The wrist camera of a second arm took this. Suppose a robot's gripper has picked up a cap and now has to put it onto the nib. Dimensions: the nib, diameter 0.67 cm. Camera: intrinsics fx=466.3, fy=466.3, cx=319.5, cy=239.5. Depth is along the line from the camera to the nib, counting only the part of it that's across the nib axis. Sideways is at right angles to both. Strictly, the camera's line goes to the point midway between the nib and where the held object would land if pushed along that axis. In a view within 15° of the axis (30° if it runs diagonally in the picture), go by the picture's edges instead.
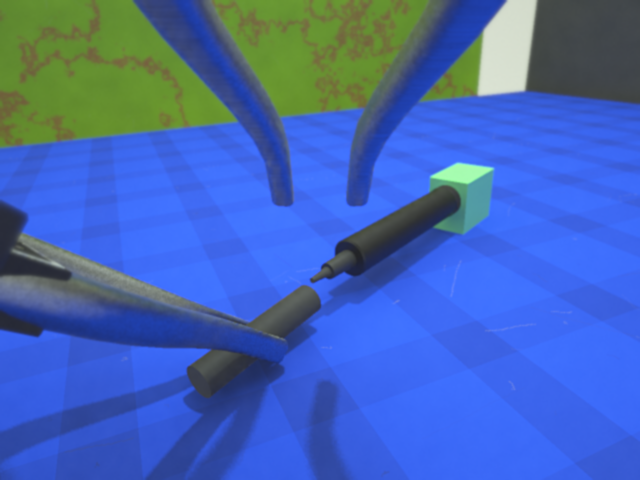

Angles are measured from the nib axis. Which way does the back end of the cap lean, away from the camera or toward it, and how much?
Away from the camera, 2 degrees.

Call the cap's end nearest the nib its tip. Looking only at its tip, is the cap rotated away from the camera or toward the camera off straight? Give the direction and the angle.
Toward the camera, 2°

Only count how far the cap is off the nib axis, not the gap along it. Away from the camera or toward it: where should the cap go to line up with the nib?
Toward it

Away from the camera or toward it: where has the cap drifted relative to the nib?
Away from it

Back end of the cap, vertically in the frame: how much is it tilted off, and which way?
4°, down

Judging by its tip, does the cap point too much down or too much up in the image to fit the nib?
up
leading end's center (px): [309, 297]
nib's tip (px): [312, 280]
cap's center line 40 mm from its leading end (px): [213, 370]
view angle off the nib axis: 50 deg
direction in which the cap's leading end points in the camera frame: [0.63, -0.41, 0.66]
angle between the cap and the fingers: 46 deg
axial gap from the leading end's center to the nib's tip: 2.1 mm
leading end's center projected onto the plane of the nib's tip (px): [314, 295]
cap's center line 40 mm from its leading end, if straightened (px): [210, 360]
